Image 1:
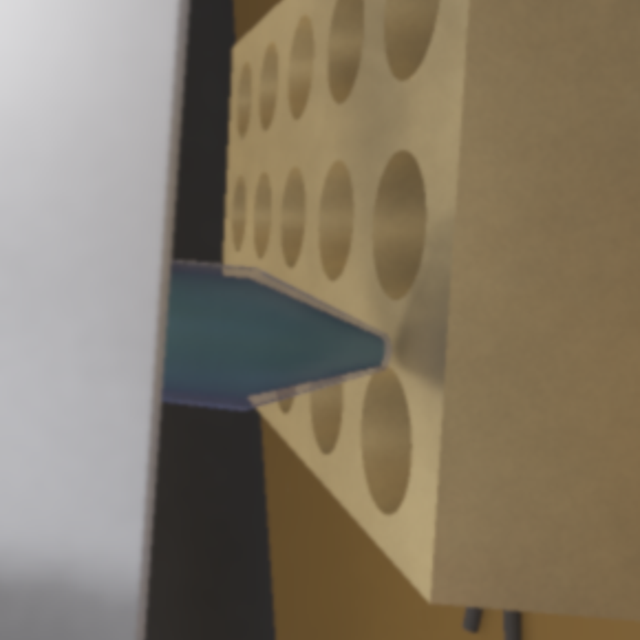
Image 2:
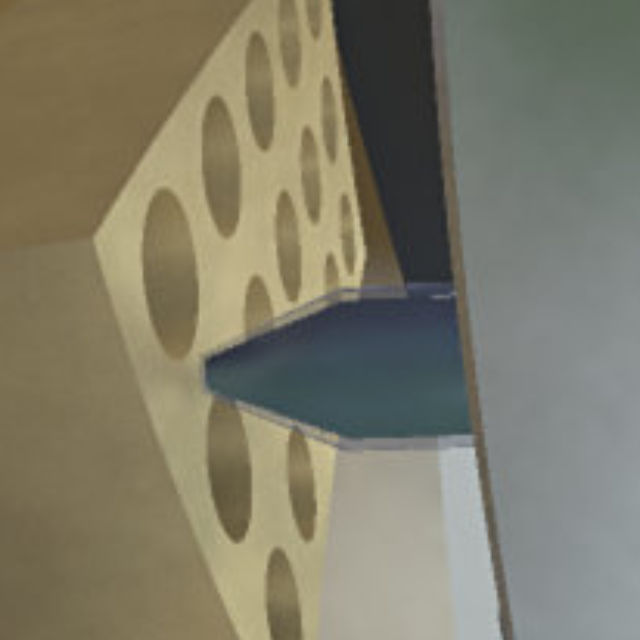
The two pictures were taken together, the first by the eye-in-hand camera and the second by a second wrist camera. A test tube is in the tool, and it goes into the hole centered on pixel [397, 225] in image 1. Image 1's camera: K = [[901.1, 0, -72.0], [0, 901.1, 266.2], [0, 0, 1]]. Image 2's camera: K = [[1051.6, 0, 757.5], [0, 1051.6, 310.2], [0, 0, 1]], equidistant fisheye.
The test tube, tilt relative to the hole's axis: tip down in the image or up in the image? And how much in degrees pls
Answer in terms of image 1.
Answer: down, 3 degrees

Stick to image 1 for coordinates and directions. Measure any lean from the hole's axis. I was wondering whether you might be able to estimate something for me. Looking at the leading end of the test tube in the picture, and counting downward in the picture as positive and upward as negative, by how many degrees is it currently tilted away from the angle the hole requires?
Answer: +3°

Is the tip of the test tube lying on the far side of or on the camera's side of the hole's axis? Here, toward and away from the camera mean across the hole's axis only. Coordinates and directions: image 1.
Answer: camera's side

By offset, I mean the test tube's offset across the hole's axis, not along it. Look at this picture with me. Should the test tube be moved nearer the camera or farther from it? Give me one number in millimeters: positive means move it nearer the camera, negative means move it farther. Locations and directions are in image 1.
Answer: -1.6 mm
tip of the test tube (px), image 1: (384, 352)
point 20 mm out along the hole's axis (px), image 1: (262, 222)
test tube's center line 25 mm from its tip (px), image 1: (216, 335)
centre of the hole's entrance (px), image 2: (230, 466)
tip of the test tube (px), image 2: (204, 374)
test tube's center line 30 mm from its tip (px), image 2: (412, 367)
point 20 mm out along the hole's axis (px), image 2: (355, 455)
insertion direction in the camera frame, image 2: [-0.97, 0.09, -0.21]
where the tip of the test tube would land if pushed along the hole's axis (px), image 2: (192, 375)
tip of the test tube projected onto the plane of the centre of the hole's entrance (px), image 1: (397, 352)
